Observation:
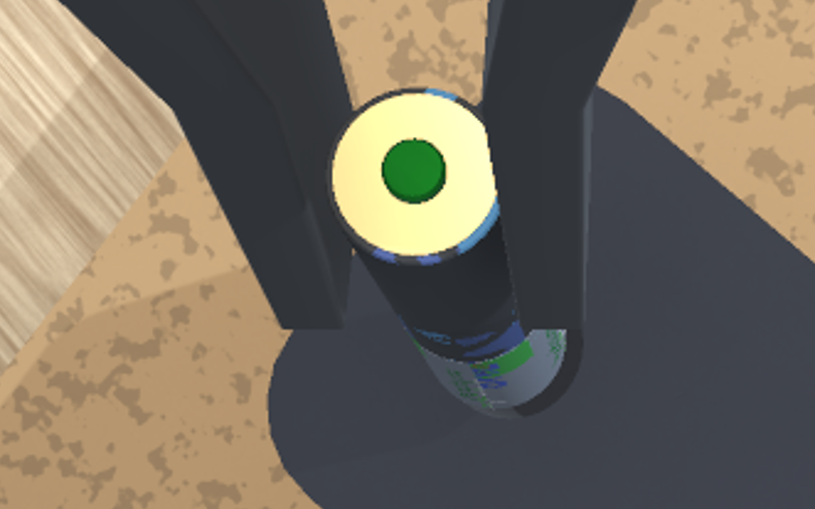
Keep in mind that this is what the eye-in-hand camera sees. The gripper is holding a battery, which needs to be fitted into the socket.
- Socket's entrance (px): x=509, y=343
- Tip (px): x=496, y=341
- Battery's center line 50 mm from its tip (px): x=415, y=174
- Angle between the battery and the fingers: 19 deg
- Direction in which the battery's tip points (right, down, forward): [0.00, 0.11, 0.99]
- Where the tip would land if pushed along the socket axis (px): x=509, y=346
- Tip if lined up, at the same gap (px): x=496, y=338
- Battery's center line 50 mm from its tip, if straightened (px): x=342, y=286
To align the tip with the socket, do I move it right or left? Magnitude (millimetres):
0.0 mm
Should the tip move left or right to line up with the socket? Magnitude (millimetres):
0.0 mm
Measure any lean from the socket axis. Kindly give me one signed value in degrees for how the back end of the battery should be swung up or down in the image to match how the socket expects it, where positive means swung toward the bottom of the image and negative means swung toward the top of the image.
+10°
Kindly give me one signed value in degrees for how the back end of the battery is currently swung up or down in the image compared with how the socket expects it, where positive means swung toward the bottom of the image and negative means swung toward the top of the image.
-10°
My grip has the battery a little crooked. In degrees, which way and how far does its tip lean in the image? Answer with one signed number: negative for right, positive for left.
6°
